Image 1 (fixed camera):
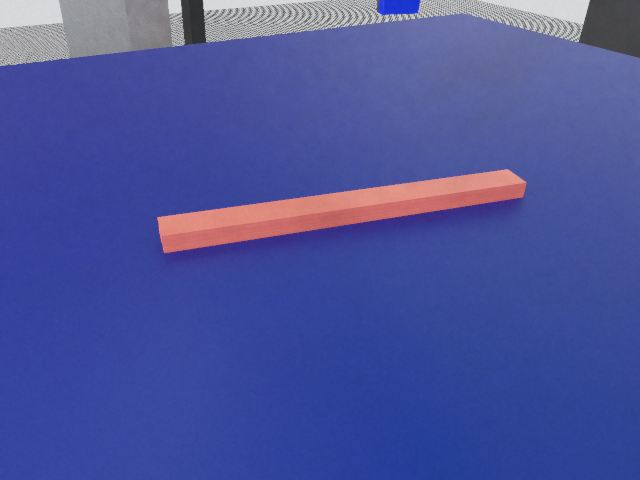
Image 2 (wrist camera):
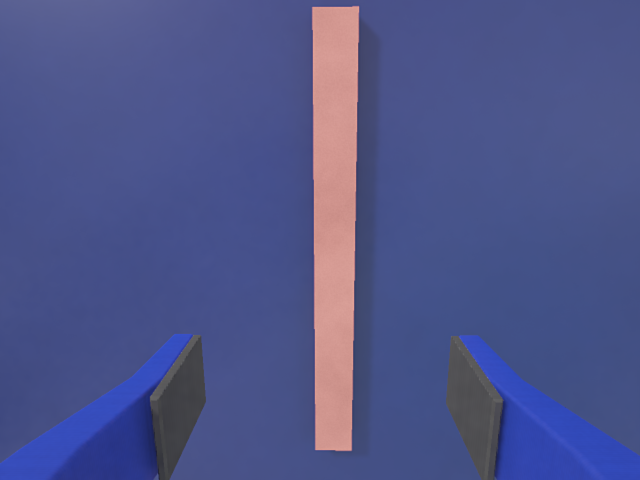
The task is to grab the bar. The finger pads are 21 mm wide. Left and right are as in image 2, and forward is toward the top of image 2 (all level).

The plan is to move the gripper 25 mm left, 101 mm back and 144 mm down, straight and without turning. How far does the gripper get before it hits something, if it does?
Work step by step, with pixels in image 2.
Path of the gripper's tip: (325, 369) to (288, 389)
Height above the table: 146 mm to 3 mm
After 165 mm, a finger hits the bar at (344, 375).
Answer: About 165 mm

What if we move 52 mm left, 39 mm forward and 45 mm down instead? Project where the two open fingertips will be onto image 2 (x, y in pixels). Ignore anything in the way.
(91, 206) and (276, 206)

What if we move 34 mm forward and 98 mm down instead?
(257, 201) and (394, 200)
